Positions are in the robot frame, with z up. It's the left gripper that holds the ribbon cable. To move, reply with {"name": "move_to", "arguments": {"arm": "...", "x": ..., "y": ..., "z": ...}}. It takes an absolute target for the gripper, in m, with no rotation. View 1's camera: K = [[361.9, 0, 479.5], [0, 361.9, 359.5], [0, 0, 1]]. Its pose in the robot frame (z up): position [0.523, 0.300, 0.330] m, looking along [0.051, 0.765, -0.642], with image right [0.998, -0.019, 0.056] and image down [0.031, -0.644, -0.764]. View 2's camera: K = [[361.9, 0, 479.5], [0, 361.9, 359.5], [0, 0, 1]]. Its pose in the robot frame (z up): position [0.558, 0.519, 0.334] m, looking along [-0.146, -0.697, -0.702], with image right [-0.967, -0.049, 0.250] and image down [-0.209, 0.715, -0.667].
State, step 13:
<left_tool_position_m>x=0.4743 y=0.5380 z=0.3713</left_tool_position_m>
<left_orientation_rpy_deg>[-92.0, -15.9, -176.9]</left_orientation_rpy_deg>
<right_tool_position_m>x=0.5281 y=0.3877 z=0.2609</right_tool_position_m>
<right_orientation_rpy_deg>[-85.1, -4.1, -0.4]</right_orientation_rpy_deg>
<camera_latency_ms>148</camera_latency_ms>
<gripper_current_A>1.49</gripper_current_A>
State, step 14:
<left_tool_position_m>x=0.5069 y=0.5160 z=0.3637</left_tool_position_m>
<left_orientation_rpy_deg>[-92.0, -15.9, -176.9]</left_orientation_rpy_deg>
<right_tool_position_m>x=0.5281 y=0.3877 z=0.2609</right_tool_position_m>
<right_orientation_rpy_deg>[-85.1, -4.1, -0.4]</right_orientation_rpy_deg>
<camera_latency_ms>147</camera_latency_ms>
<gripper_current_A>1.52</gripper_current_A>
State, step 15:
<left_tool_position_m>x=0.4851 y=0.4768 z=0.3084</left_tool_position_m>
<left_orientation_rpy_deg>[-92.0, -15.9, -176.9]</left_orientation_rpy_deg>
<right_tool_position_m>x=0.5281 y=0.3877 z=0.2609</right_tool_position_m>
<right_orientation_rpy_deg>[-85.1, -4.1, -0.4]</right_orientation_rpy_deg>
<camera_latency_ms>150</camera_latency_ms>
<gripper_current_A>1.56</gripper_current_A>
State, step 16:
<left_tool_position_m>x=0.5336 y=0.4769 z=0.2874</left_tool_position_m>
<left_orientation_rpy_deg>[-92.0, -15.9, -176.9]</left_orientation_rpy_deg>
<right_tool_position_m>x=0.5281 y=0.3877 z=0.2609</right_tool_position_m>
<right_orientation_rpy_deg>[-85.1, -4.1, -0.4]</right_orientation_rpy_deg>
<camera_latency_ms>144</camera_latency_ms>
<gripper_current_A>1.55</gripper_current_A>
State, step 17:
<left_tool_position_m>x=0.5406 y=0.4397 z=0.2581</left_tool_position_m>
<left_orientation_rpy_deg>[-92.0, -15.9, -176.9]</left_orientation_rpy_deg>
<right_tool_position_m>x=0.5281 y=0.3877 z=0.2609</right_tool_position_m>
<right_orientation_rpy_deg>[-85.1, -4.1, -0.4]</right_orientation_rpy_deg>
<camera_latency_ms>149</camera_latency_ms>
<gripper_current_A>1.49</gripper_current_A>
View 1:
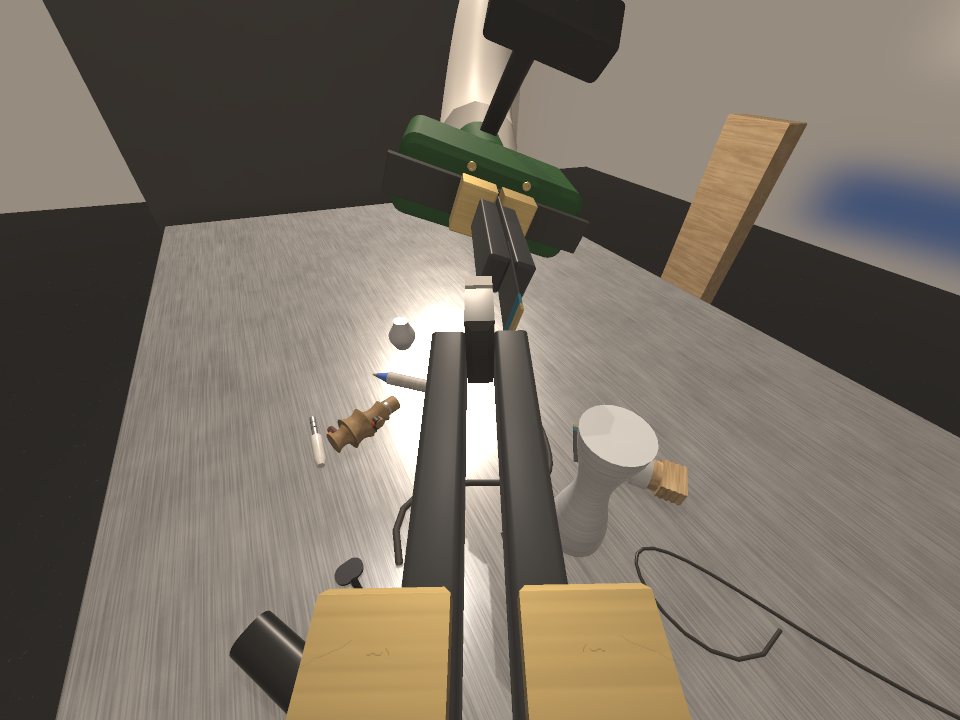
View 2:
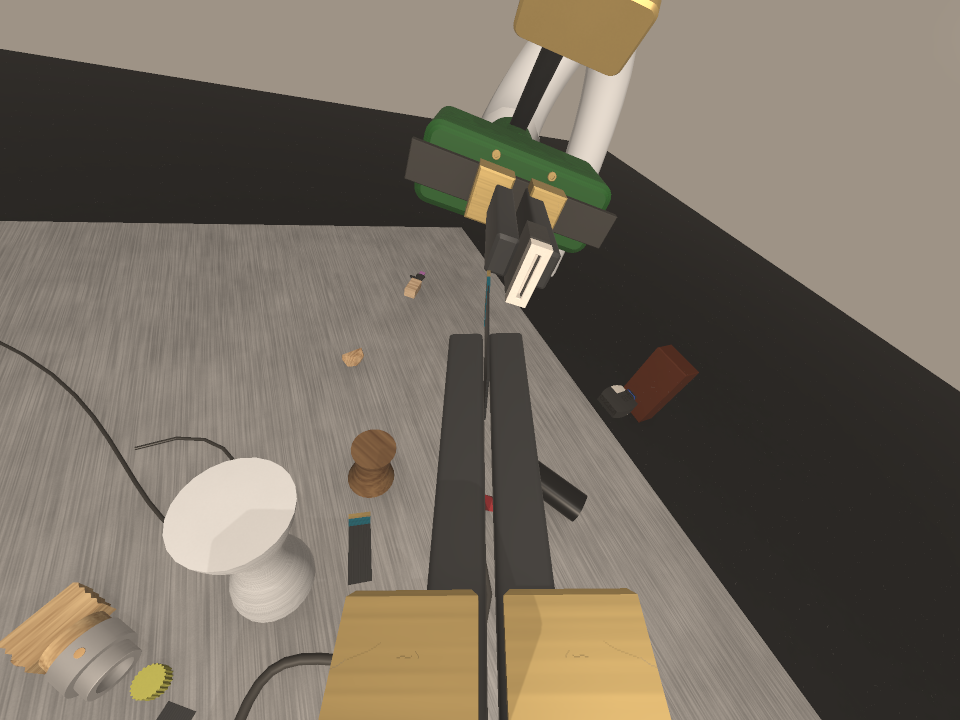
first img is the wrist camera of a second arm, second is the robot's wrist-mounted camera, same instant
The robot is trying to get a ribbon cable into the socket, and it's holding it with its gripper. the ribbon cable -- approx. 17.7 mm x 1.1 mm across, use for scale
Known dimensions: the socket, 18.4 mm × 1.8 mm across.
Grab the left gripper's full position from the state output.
x=0.5406 y=0.4397 z=0.2581

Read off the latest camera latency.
149 ms
